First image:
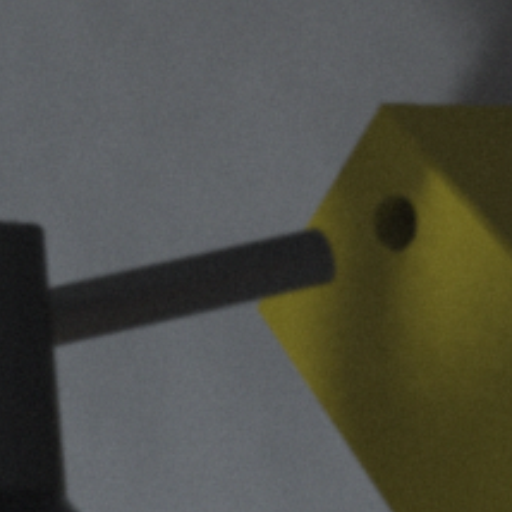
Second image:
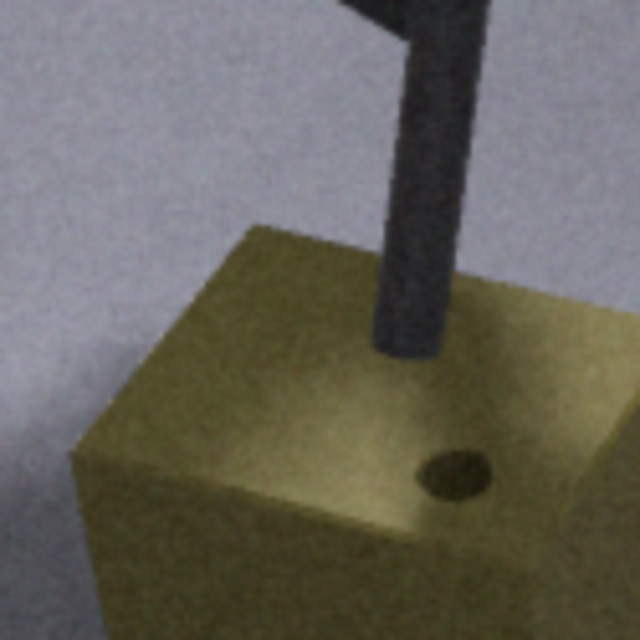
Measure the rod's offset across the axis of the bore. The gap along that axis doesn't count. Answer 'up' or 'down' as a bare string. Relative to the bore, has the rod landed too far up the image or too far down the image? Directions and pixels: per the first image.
down
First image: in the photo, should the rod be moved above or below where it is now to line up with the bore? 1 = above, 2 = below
1
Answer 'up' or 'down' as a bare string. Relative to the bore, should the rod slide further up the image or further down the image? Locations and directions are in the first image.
up
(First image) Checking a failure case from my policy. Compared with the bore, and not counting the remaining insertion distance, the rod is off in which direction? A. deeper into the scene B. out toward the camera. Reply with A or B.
B
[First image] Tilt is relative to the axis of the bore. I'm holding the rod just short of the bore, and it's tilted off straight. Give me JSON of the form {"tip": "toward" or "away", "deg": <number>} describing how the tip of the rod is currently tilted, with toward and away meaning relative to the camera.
{"tip": "toward", "deg": 17}
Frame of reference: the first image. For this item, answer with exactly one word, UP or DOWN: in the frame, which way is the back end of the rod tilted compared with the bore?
DOWN
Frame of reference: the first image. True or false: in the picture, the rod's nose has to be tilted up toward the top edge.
False
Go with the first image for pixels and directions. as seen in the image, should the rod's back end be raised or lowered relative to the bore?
it should be raised.
